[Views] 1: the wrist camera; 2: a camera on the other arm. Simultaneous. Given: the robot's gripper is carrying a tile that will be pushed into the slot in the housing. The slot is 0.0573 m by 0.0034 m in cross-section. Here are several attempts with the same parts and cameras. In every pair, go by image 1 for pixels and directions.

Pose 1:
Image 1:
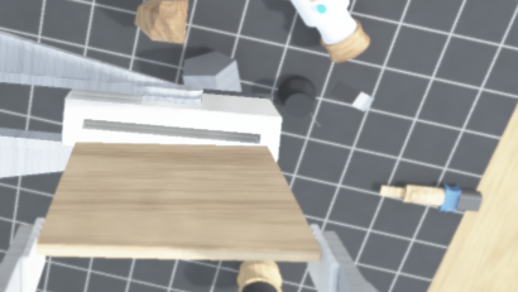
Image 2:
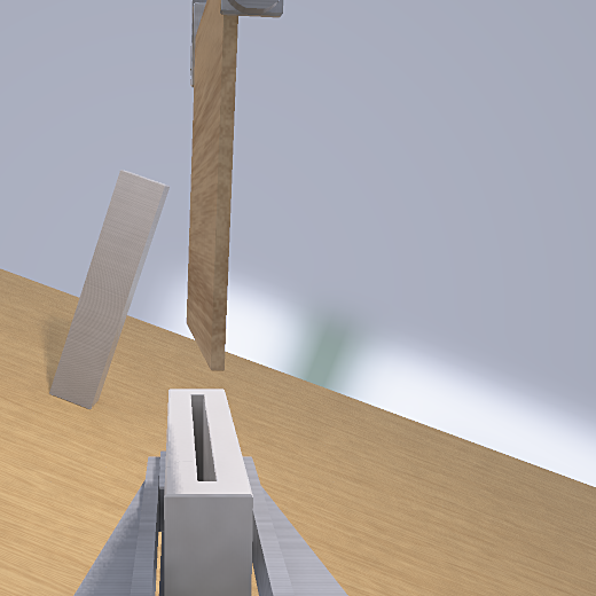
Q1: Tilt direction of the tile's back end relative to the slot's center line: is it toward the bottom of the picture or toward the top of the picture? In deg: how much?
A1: Down, 1.8°
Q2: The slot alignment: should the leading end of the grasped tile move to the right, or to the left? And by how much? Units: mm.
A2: Left, 0.2 mm
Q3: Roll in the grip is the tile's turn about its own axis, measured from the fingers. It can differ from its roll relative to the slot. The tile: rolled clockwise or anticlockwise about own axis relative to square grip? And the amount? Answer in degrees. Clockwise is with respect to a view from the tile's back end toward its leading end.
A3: 0.0°
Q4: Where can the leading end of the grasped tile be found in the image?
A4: [171, 147]
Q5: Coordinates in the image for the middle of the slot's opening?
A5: [170, 131]
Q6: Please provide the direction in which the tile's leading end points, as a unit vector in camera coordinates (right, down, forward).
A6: [0.01, -0.15, 0.99]
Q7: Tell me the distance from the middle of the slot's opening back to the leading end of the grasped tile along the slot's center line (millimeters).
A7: 19.3 mm

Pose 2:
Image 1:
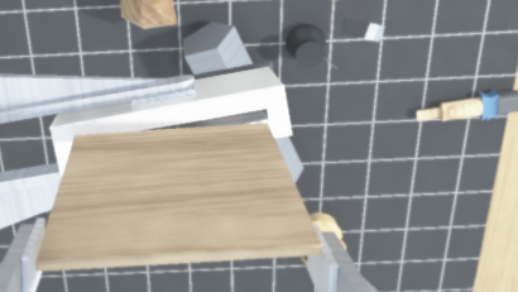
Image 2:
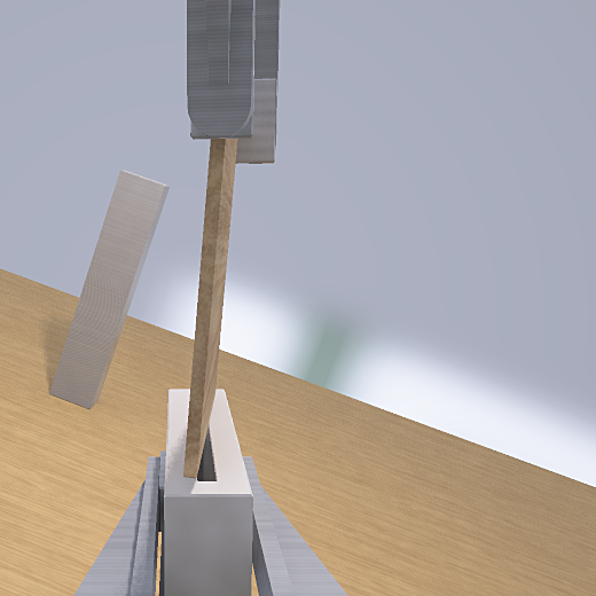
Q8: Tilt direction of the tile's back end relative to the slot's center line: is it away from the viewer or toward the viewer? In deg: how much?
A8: Away, 4.4°
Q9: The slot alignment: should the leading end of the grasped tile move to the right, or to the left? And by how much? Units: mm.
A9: Left, 0.1 mm
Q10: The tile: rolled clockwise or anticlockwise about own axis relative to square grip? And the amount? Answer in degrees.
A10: Anticlockwise, 5.1°
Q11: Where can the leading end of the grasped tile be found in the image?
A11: [171, 132]
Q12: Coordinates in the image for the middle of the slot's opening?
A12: [170, 131]
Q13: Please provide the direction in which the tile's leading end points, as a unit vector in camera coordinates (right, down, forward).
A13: [0.01, -0.22, 0.97]
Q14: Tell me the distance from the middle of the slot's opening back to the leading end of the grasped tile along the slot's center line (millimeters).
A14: 0.3 mm

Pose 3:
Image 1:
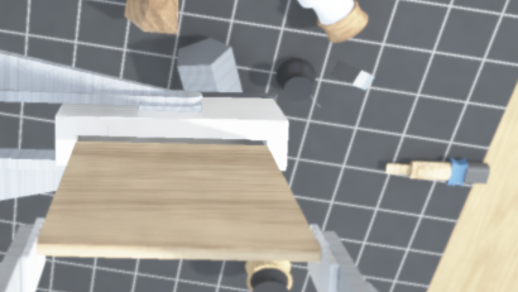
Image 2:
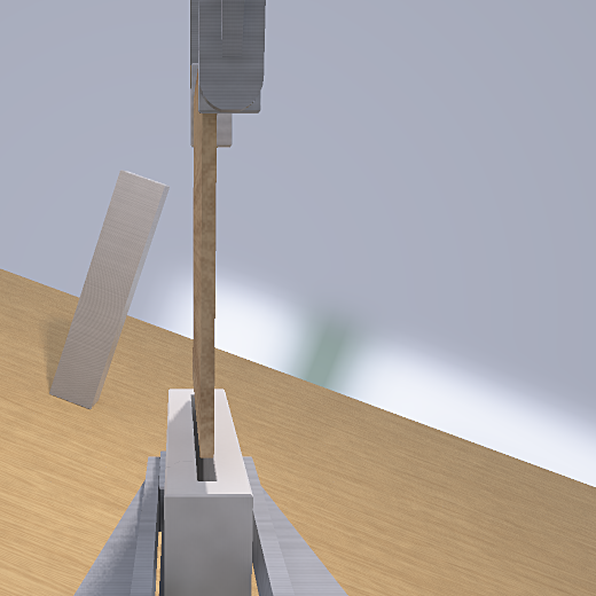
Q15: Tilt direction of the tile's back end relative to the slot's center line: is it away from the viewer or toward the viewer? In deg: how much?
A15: 0.0°
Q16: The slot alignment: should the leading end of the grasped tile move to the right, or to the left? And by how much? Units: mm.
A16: 0.0 mm
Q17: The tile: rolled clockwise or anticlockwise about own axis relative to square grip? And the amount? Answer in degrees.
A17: 0.0°
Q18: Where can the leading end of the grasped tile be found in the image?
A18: [171, 147]
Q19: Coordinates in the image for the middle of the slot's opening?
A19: [171, 143]
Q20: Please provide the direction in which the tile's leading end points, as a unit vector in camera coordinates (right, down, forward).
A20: [0.01, -0.15, 0.99]
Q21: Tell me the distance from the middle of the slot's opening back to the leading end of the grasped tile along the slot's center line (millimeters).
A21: 4.0 mm

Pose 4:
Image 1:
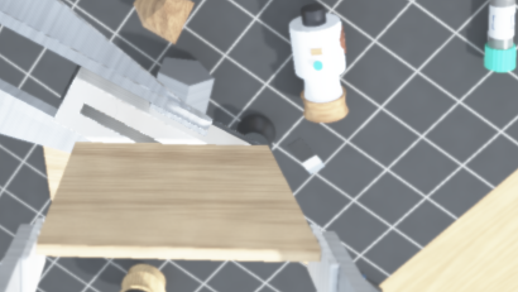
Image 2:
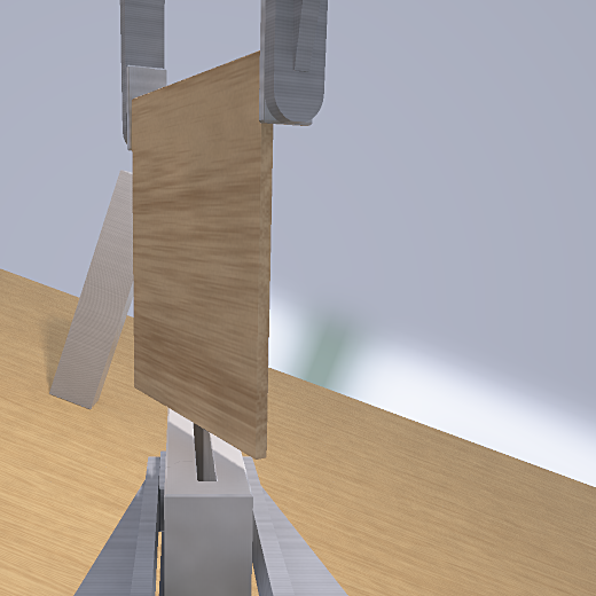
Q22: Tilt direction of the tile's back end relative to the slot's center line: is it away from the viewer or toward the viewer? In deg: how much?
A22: 0.0°
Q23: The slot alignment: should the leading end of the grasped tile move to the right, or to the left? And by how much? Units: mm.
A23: Left, 1.2 mm
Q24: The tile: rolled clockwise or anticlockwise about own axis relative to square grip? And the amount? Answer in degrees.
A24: 0.0°
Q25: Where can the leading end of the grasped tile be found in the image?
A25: [171, 147]
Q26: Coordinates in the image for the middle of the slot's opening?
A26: [167, 152]
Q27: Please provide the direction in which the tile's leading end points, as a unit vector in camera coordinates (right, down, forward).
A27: [0.01, -0.15, 0.99]
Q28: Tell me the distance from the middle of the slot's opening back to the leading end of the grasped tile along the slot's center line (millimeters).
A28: 2.8 mm

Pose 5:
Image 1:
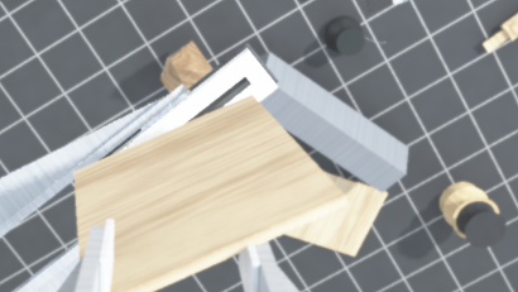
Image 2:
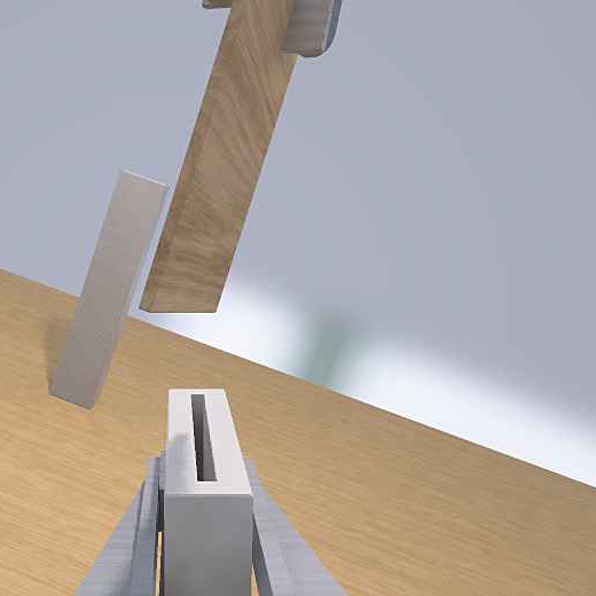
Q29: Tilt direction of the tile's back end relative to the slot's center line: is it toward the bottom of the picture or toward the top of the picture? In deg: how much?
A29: Down, 11.1°
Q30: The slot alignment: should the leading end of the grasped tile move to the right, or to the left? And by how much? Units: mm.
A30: Right, 2.1 mm
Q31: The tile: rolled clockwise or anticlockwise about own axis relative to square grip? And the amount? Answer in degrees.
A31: Anticlockwise, 23.4°
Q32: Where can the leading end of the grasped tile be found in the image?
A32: [164, 136]
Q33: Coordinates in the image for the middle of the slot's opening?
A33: [178, 134]
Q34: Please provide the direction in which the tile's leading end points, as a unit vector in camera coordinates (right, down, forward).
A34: [-0.12, -0.21, 0.97]
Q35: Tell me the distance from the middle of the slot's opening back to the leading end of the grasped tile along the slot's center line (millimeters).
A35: 26.2 mm
